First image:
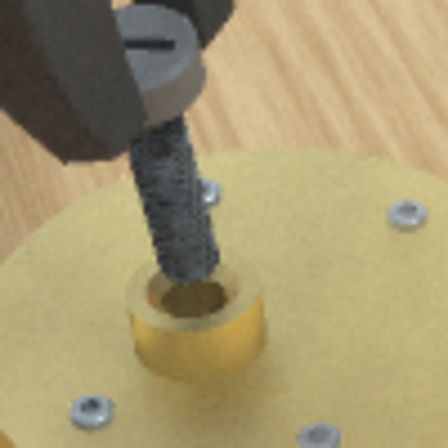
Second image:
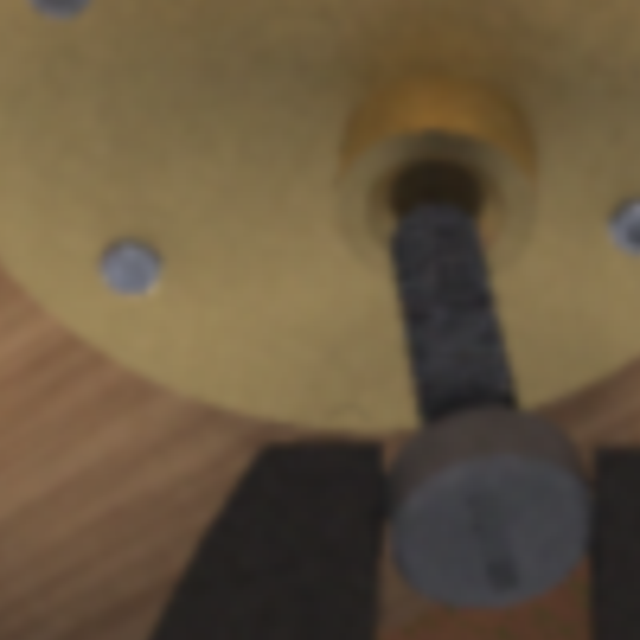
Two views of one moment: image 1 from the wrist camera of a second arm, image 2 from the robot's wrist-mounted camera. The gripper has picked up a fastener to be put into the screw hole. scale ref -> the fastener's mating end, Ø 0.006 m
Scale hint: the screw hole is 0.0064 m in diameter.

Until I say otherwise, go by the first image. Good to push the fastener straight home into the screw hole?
No. Swing the fastener's rear end 4 degrees right and 8 degrees to the far side, pivoting on its tip. Then push it straight in.
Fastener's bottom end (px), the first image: [189, 262]
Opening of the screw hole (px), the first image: [192, 287]
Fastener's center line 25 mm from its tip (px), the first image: [136, 64]
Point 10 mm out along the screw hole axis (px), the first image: [179, 204]
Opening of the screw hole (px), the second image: [435, 212]
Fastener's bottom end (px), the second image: [434, 240]
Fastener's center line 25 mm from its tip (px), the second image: [488, 510]
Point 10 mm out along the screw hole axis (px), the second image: [430, 309]
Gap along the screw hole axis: 3.1 mm
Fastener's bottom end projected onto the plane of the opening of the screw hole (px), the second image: [435, 211]
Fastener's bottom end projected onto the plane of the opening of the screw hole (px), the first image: [193, 288]
